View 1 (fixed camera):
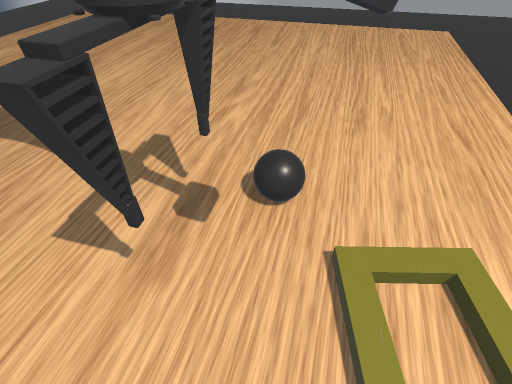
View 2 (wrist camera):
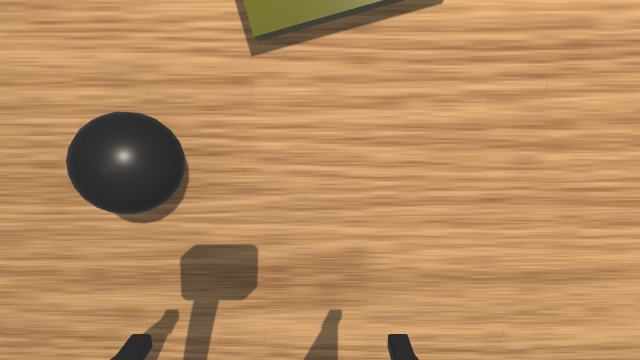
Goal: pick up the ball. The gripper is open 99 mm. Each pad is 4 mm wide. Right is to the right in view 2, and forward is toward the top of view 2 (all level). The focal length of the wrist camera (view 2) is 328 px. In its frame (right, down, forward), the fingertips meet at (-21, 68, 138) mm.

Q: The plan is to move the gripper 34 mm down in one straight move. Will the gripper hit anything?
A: No.
